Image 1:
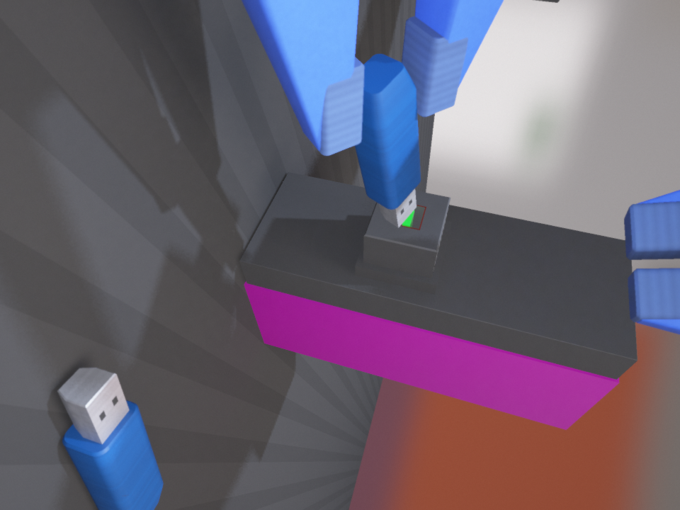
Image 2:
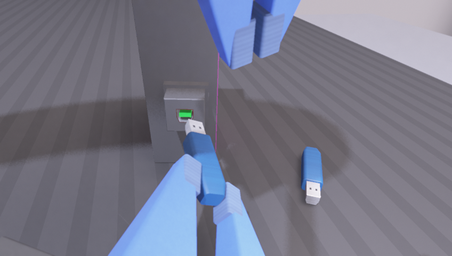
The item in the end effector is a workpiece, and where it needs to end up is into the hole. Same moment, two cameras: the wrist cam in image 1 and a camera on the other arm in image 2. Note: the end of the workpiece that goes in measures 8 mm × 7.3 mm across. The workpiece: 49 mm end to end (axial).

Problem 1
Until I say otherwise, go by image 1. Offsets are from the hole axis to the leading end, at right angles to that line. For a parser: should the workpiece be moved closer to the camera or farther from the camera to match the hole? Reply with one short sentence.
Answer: It should be moved farther from the camera.
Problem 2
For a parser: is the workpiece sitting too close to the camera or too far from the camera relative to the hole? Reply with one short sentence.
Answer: It is too close to the camera.
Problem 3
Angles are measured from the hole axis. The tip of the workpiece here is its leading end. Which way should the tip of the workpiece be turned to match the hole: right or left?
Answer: Left
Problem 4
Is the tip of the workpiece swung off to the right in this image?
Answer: Yes.
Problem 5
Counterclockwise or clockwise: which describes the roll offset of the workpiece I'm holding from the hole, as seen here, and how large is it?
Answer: Clockwise, 25°.
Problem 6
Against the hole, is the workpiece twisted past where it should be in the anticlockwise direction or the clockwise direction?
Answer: clockwise
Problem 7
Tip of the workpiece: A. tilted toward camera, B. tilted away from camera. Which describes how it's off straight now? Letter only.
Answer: B
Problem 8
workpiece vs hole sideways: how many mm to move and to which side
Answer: 3 mm, right
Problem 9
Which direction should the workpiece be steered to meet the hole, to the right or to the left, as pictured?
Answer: It should be steered to the right.
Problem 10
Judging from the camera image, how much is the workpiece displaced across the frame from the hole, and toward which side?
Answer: 3 mm toward the left
